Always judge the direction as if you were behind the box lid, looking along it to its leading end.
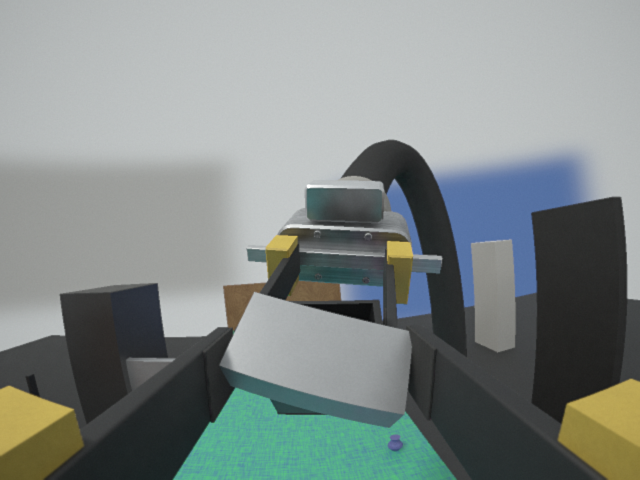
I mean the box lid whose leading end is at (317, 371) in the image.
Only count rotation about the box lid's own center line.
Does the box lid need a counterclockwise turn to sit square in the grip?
yes
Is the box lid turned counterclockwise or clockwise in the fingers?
clockwise
